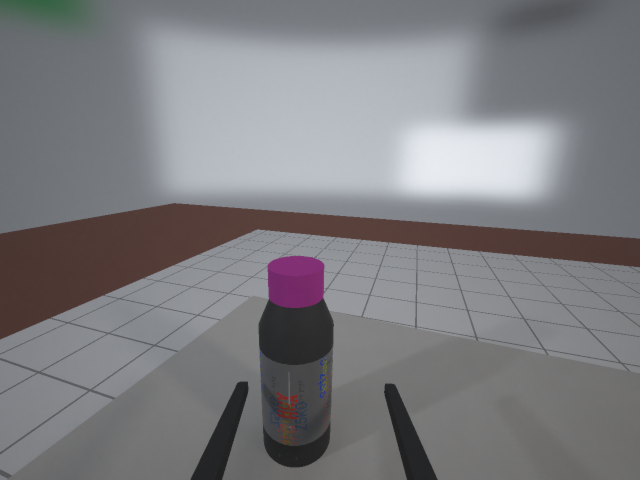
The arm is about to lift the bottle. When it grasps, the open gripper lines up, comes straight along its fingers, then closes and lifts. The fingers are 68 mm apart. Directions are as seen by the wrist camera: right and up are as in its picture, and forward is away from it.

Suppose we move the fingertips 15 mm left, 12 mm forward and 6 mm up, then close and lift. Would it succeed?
Yes.

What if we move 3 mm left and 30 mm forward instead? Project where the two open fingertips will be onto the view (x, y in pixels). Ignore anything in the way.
(254, 361) and (367, 362)

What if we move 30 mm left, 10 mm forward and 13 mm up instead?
(196, 352) and (324, 354)
